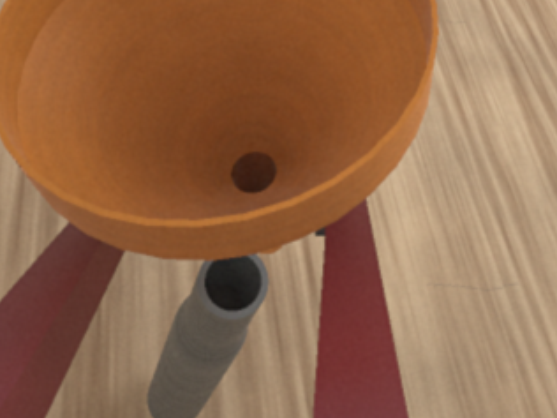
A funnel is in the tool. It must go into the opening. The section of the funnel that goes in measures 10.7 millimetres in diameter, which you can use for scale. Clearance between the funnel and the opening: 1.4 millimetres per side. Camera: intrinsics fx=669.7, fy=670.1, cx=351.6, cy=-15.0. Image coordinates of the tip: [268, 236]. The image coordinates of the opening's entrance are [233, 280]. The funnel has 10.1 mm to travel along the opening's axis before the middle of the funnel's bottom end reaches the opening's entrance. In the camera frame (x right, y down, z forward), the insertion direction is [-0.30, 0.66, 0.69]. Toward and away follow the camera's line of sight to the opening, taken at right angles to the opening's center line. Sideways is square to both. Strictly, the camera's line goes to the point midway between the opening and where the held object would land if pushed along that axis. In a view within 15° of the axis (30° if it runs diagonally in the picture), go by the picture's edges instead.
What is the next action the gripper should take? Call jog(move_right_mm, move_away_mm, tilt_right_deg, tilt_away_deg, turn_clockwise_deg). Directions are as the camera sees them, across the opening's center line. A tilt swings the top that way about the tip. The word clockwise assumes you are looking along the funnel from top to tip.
jog(-2.4, -8.8, 16, 7, 0)
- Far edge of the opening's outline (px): [246, 255]
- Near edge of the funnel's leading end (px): [260, 253]
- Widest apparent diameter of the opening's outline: 59 px
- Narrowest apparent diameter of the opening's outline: 57 px
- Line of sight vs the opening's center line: 21 deg
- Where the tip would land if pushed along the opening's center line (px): [259, 252]
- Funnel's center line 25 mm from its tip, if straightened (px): [293, 188]
